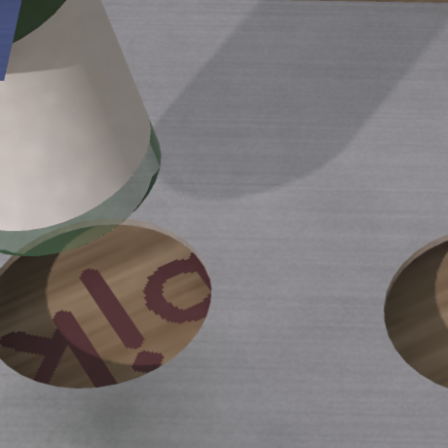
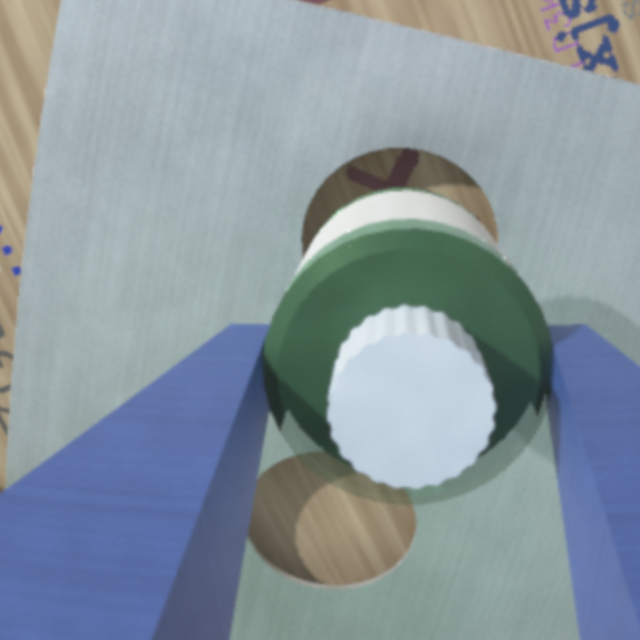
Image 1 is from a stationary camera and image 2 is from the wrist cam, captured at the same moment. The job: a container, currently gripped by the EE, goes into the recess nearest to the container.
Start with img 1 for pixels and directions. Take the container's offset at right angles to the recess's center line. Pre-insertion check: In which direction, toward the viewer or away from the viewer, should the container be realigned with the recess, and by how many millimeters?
Toward the viewer, 0.9 mm
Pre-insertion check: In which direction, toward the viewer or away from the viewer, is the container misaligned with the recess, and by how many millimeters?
Away from the viewer, 0.9 mm
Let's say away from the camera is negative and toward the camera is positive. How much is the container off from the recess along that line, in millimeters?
-0.9 mm
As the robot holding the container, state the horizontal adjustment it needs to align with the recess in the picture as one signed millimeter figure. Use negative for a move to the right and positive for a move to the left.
-1.4 mm
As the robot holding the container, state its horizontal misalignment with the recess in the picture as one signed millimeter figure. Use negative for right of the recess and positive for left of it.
+1.4 mm
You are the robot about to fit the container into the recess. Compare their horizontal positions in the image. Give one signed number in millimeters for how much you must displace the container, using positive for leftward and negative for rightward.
-1.4 mm
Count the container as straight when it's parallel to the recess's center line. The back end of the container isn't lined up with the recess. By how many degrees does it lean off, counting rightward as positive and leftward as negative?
-9°
